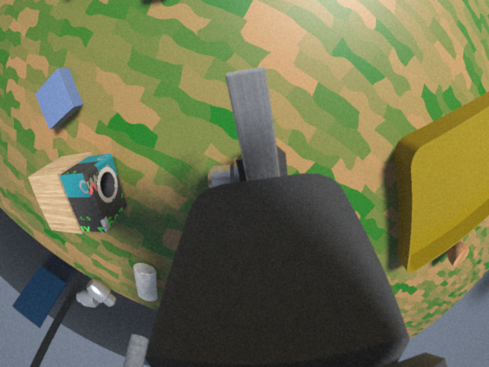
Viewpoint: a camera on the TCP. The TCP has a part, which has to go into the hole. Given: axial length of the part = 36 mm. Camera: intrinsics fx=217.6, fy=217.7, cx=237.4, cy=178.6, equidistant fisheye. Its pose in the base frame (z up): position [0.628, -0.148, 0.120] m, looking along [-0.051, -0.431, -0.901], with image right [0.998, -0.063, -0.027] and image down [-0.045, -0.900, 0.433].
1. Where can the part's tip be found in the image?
[210, 181]

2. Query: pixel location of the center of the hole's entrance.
[107, 184]

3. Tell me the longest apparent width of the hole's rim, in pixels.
26 px

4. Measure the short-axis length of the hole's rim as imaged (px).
15 px

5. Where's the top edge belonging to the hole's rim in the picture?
[107, 171]

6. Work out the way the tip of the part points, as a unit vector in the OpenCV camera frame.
[-0.99, 0.08, 0.07]

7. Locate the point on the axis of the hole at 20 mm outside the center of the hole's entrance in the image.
[134, 183]

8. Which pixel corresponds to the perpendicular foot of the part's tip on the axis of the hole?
[209, 180]

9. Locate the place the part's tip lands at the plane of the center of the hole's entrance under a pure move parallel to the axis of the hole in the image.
[110, 185]

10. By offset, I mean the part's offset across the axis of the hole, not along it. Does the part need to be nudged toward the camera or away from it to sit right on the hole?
Toward it

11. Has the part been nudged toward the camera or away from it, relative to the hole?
Away from it

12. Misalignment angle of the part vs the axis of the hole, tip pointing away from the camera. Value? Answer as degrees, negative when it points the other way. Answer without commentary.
1

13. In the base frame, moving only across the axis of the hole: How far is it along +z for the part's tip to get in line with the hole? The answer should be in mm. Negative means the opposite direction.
2

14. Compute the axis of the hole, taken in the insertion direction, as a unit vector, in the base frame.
[-1.00, 0.00, 0.00]

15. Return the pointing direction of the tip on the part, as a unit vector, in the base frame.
[-1.00, -0.04, 0.00]
